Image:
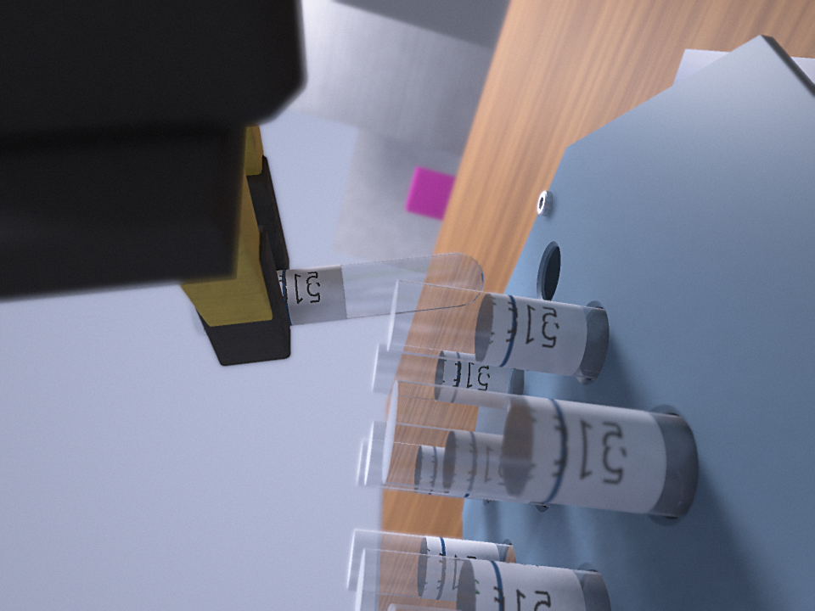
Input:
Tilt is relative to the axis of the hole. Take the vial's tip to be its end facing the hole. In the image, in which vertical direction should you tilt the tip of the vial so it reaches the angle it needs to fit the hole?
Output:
Down
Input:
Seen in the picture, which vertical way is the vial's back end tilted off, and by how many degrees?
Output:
Down, 14°
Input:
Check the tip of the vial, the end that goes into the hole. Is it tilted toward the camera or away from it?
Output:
Away from it
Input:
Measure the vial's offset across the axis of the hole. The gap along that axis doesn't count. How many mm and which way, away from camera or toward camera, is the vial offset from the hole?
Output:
3.3 mm away from the camera.
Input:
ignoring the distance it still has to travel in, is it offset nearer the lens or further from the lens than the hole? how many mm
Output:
further from the lens, 3.3 mm
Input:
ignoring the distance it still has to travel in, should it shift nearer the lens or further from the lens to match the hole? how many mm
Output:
nearer the lens, 3.3 mm
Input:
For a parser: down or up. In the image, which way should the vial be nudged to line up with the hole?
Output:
up
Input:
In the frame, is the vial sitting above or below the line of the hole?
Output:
Below
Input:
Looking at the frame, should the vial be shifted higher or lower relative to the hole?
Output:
Higher
